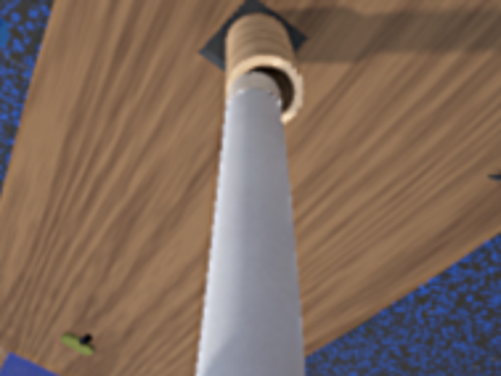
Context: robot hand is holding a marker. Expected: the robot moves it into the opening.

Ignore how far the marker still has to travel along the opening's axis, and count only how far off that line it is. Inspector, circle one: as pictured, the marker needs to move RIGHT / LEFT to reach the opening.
Right
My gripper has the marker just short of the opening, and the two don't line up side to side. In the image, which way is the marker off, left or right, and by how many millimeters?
Left, 3 mm
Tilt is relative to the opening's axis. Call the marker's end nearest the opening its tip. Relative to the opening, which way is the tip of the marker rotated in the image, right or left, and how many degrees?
Right, 2 degrees
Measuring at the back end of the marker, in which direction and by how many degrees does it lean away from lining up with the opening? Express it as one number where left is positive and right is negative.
+2°
